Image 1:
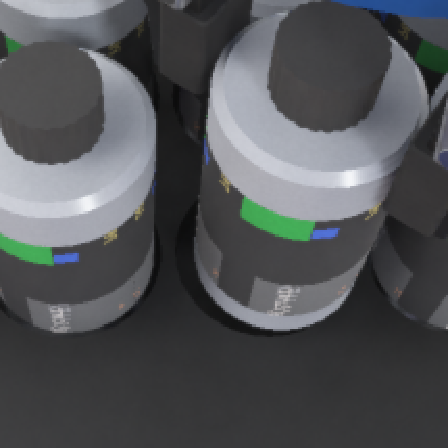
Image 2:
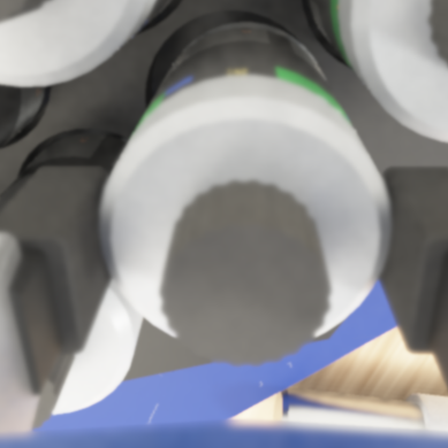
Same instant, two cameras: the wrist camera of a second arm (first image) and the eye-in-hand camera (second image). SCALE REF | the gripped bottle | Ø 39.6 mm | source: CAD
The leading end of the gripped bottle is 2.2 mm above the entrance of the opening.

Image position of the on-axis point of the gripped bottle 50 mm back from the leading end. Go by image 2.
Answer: [245, 189]

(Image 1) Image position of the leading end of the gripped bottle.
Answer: [274, 255]

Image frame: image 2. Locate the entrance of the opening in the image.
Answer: [232, 102]

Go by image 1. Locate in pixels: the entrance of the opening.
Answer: [263, 252]

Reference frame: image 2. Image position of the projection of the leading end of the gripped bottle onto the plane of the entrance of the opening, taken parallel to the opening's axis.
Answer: [245, 103]

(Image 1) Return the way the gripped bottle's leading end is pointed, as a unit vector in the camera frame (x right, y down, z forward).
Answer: [-0.04, 0.52, 0.85]

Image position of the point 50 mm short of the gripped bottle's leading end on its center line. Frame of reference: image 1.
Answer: [305, 143]

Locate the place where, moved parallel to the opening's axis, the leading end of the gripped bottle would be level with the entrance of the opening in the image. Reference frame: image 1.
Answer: [273, 259]

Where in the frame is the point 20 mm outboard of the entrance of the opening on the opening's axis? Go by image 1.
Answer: [273, 213]

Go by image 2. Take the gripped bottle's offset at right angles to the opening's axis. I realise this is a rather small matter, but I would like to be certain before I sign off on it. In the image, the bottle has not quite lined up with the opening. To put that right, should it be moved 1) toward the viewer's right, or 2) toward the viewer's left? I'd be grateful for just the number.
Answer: 2

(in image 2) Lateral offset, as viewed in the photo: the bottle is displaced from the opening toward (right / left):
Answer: Right

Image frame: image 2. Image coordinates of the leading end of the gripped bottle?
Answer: [245, 105]
